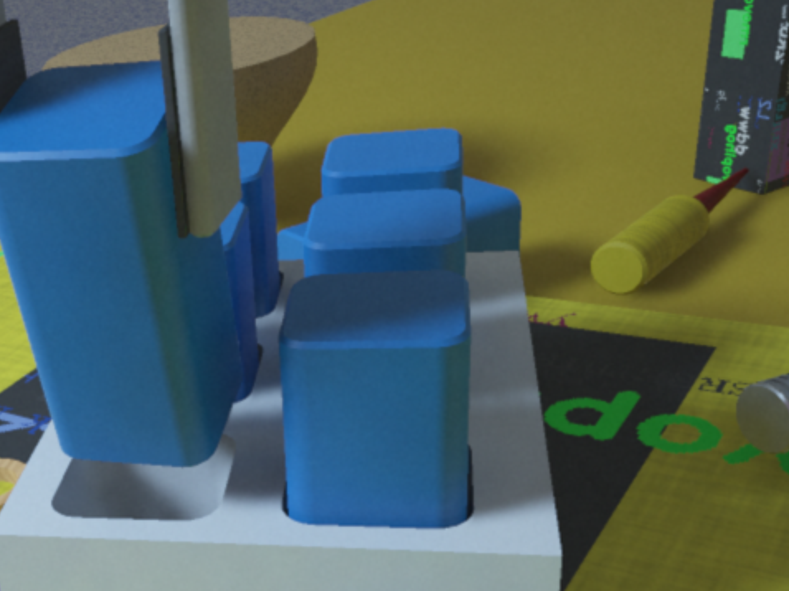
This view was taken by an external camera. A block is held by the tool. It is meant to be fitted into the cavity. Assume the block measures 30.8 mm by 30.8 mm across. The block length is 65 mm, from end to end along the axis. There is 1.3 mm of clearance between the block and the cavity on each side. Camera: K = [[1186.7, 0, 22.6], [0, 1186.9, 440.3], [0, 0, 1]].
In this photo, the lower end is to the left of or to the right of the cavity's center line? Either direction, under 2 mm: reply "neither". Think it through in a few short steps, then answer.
Lower end at (152, 412), cavity at (145, 472)
Gap along the axis ≈ 13.2 mm
Pushed straight in, it lands at (159, 470)
Its miss has a component of 14.7 px right
Scale that way ≈ 5.06 px/mm
Offset = 14.7 / 5.06 = 2.9 mm
Final answer: right
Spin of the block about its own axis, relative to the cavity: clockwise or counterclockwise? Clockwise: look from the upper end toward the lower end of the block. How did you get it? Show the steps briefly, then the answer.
Across its lower end, its midline runs from (83, 408) to (225, 417)
Matched to the cavity, that would run from (81, 413) to (227, 411)
So it's rolled about 7° clockwise
Final answer: clockwise
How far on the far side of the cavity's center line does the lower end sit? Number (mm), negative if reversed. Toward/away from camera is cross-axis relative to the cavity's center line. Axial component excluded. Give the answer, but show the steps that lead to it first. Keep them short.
Lower end at (152, 412), cavity at (145, 472)
Gap along the axis ≈ 13.2 mm
Pushed straight in, it lands at (159, 470)
Its miss has a component of 0.3 px to the far side
Scale that way ≈ 2.58 px/mm
Offset = 0.3 / 2.58 = 0.1 mm
Final answer: 0.1
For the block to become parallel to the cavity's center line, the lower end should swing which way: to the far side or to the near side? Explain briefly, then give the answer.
If it were straight, the block would be seen about 62° from end-on
It's seen about 51° from end-on
Its upper end leans 62 - 51 = 11° to the near side, so its lower end points to the far side
Final answer: near side
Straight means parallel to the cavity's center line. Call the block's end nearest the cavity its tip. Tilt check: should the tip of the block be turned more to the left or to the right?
left
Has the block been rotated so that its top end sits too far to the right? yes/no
no
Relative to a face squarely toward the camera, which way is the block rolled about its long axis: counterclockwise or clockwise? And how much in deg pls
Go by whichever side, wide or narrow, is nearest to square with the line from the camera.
clockwise, 25 degrees
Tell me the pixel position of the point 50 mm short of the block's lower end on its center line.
(102, 185)
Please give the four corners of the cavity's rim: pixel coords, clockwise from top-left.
(85, 430), (240, 432), (215, 522), (42, 516)
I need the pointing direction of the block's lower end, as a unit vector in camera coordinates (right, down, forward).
[0.24, 0.74, 0.63]
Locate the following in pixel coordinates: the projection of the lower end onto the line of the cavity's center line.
(137, 414)
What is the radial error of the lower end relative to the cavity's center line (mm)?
2.9 mm
